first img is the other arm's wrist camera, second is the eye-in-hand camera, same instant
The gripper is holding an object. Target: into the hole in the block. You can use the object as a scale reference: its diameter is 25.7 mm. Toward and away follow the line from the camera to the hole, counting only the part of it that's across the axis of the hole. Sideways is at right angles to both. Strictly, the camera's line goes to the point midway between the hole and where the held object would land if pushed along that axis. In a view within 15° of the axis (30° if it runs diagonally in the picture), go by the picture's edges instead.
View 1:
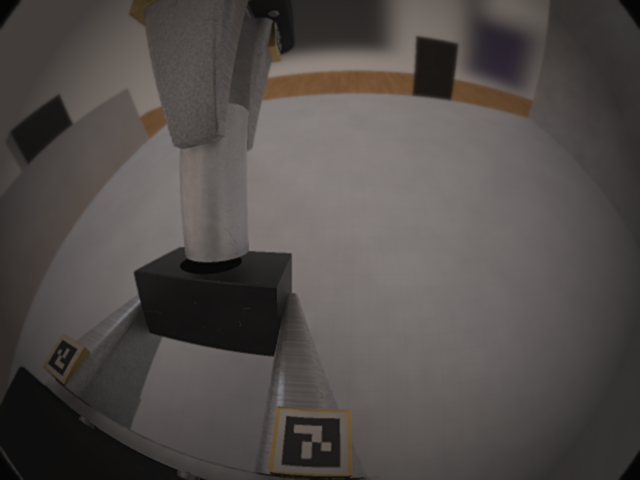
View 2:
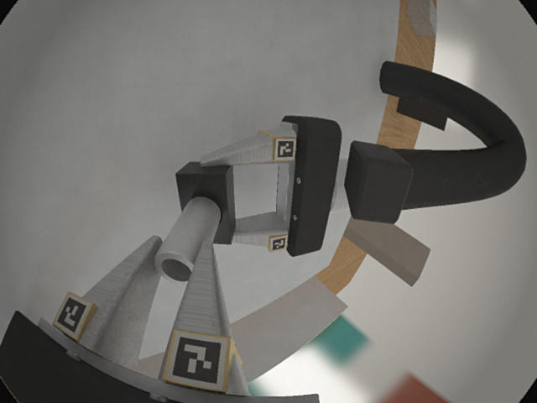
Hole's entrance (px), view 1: (210, 262)
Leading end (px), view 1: (217, 251)
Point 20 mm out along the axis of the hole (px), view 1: (207, 212)
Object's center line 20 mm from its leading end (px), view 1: (213, 199)
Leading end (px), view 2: (203, 213)
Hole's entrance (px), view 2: (205, 214)
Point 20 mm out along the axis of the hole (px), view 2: (197, 229)
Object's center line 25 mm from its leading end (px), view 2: (192, 235)
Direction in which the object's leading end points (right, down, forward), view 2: [-0.01, -0.48, 0.88]
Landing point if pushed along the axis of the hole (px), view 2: (205, 209)
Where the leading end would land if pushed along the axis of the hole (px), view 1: (218, 263)
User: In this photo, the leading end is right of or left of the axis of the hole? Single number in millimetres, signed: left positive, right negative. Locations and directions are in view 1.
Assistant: -3.1
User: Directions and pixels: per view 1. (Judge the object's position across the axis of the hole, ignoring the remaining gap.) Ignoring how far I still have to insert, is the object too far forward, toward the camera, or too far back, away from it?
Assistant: It's too far forward.
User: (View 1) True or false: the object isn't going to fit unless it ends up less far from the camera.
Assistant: False
